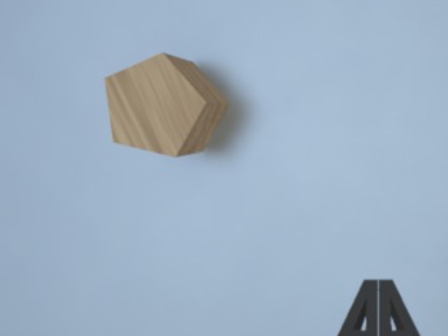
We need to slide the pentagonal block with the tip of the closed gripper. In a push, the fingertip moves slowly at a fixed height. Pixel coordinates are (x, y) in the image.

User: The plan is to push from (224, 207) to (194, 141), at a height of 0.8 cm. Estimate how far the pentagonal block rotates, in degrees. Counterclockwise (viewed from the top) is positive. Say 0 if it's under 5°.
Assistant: 0
